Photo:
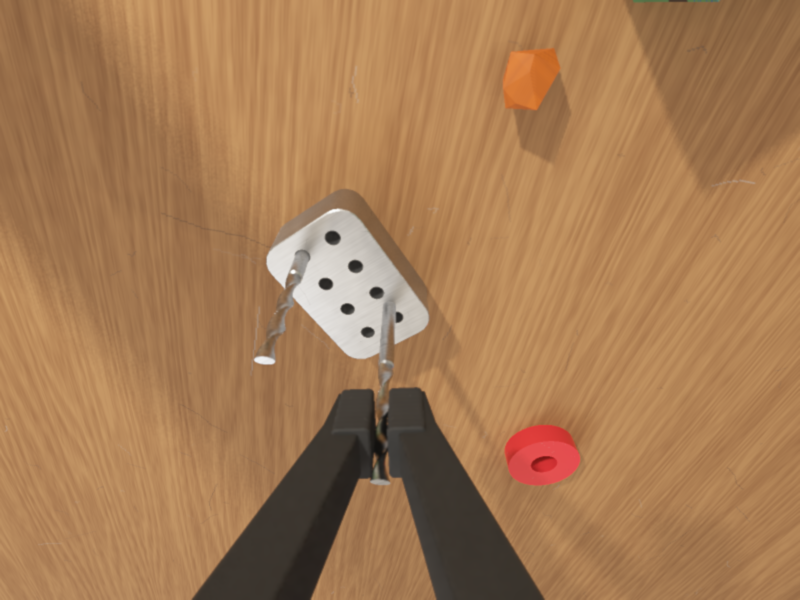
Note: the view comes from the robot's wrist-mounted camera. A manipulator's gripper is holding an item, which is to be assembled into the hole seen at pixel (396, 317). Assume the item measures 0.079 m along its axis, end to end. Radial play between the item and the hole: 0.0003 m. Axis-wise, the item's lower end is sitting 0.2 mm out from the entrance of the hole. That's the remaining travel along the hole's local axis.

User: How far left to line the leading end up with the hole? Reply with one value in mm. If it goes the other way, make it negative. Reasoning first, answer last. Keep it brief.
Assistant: Leading end at (389, 305), hole at (396, 317)
Gap along the axis ≈ 0.2 mm
Pushed straight in, it lands at (389, 305)
Its miss has a component of 7.0 px left
Scale that way ≈ 2.43 px/mm
Offset = 7.0 / 2.43 = 2.9 mm
Answer: -2.9
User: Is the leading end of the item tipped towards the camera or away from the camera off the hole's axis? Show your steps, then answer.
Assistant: Leading end at (389, 305)
50 mm back along its center line: (384, 399)
If it were straight, that would be at (387, 395)
The difference has a component of 4.0 px away from the camera
At about 2.25 px/mm, that's 4.0 / 2.25 = 1.8 mm
Its back end leans asin(1.8 / 50) = 2° that way, so its leading end points towards the camera
Answer: Towards
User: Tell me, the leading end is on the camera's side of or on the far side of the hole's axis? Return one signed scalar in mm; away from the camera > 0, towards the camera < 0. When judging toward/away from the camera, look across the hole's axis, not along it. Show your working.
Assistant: Leading end at (389, 305), hole at (396, 317)
Gap along the axis ≈ 0.2 mm
Pushed straight in, it lands at (389, 305)
Its miss has a component of 11.9 px towards the camera
Scale that way ≈ 1.98 px/mm
Offset = 11.9 / 1.98 = 6.0 mm
Answer: -6.0
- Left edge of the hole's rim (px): (388, 317)
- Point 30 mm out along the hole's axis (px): (396, 366)
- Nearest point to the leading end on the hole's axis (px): (396, 317)
